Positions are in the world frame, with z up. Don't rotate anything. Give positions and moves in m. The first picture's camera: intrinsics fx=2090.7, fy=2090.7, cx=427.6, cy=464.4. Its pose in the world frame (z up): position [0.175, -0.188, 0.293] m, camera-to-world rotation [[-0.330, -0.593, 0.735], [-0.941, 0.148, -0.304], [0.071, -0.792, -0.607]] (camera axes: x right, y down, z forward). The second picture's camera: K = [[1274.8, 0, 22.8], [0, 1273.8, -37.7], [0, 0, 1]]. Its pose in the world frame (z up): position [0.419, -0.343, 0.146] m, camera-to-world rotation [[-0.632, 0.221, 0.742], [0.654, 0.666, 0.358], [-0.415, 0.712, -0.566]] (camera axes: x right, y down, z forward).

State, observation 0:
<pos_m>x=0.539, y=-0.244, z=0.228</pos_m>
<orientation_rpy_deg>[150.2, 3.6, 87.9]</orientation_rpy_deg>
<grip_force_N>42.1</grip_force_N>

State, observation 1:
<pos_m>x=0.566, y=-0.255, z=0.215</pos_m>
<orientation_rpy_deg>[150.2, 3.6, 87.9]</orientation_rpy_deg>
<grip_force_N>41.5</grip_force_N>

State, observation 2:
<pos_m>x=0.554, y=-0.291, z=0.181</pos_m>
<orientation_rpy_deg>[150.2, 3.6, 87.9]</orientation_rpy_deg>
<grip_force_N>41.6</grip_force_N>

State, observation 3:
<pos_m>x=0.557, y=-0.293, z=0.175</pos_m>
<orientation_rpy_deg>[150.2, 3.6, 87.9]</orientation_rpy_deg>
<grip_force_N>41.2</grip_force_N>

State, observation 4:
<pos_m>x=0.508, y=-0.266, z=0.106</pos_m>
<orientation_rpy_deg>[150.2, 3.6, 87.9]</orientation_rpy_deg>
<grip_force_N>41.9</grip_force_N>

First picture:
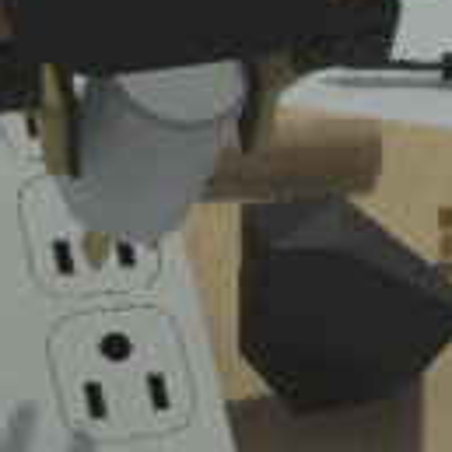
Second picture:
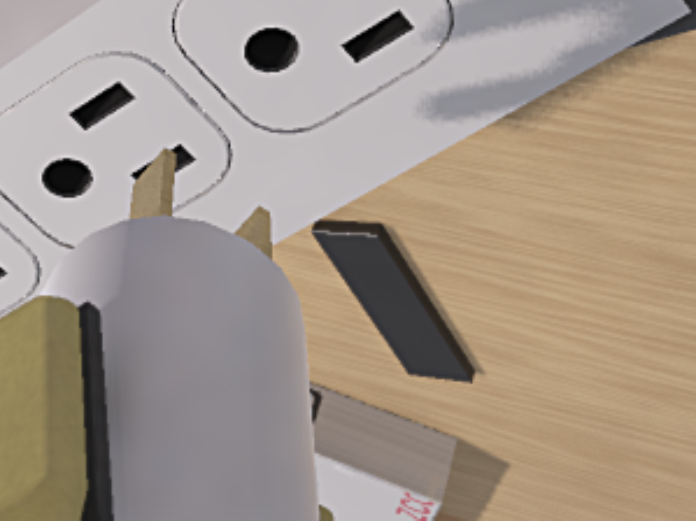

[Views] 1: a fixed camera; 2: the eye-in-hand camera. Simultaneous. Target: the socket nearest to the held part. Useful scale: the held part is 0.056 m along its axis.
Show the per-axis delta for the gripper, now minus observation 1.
x=-0.058, y=-0.011, z=-0.109
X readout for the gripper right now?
0.508
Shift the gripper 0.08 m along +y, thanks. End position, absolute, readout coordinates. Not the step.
x=0.508, y=-0.186, z=0.106
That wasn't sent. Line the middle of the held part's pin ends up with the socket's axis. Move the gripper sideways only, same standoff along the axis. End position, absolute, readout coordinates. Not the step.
x=0.517, y=-0.267, z=0.111
